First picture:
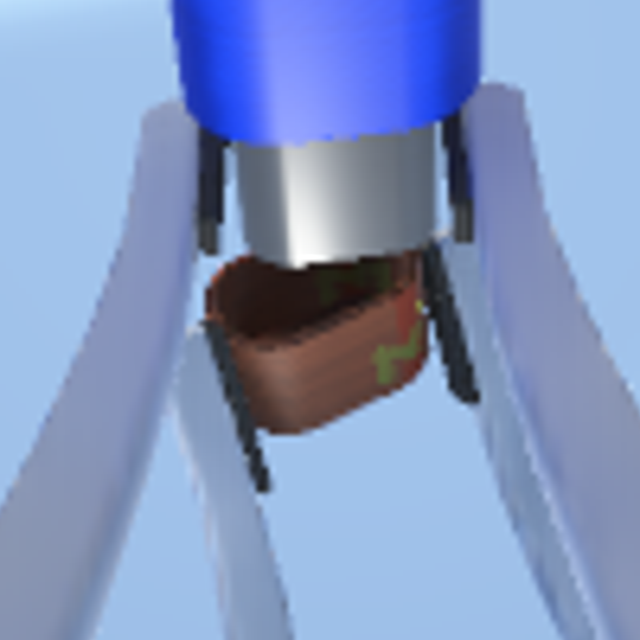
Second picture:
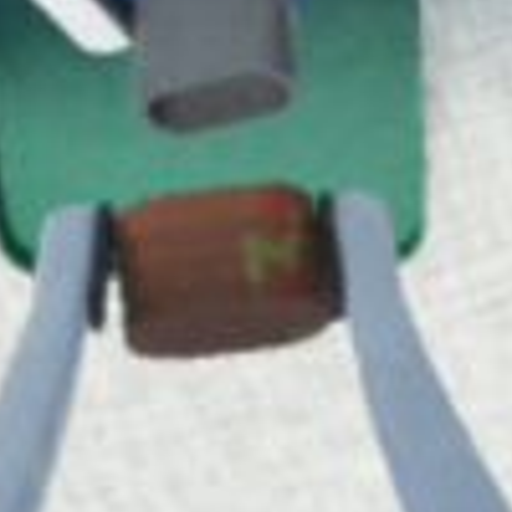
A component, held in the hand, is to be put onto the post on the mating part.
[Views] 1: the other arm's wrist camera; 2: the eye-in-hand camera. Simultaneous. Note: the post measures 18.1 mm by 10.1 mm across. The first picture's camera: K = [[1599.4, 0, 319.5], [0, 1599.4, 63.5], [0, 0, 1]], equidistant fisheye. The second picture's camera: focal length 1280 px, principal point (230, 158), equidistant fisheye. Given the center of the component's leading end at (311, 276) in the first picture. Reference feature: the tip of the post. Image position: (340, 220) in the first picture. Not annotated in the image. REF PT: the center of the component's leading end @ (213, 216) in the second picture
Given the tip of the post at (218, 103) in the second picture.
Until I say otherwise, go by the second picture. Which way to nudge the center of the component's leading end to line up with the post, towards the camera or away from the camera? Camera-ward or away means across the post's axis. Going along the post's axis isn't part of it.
towards

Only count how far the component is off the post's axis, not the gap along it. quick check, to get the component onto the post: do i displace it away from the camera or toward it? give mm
toward the camera, 5.1 mm

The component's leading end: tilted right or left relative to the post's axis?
left

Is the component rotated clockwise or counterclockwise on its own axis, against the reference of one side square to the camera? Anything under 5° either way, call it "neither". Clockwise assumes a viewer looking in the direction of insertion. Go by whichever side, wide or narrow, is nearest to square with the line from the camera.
neither

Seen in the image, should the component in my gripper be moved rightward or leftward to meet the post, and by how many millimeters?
Rightward, 1.0 mm

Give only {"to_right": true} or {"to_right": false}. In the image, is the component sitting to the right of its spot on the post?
{"to_right": false}

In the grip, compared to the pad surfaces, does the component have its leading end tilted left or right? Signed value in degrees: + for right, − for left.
-5

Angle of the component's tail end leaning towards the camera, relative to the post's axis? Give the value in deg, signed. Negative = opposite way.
0

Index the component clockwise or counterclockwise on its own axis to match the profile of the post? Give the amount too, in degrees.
counterclockwise, 20°

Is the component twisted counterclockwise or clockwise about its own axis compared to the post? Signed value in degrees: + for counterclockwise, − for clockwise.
-20
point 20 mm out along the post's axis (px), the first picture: (349, 367)
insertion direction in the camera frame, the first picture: [-0.05, -0.79, -0.61]
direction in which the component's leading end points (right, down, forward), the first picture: [-0.12, -0.77, -0.62]
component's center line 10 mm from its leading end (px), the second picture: (224, 301)
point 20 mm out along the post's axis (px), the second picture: (225, 273)
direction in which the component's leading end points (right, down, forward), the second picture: [-0.12, -0.87, 0.49]
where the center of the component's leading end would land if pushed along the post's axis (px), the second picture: (209, 127)
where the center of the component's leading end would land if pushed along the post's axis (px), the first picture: (304, 192)
